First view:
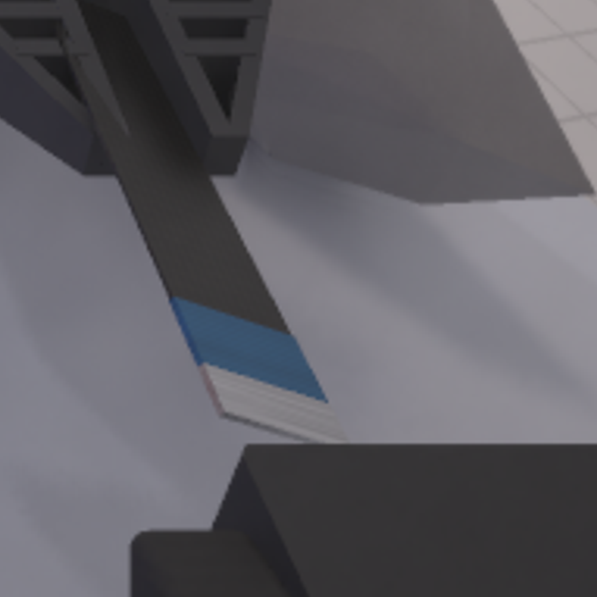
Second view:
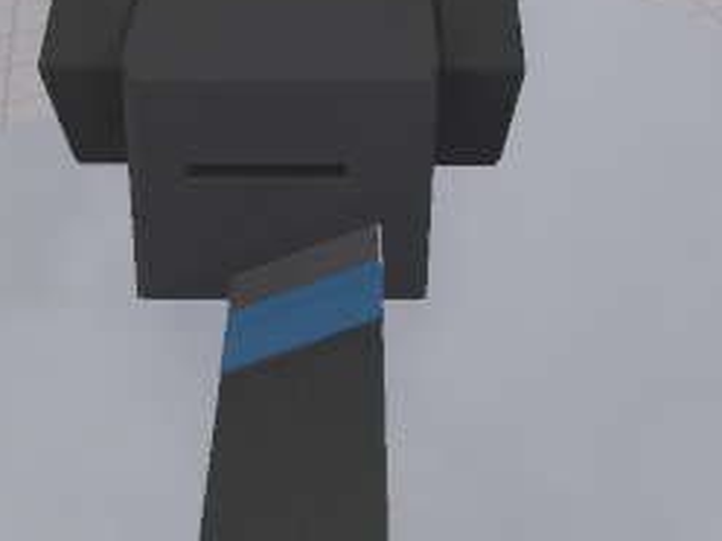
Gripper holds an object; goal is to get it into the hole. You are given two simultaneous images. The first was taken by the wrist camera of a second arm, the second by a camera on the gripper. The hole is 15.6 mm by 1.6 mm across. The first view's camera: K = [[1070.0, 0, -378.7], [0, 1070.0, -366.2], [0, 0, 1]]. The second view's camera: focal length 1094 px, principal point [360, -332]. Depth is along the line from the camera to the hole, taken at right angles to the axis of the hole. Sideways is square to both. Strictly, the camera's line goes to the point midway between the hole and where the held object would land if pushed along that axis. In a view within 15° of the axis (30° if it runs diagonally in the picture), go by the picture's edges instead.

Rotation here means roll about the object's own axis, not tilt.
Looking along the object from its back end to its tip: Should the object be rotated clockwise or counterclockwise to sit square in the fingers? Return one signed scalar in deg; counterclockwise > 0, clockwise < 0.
-26
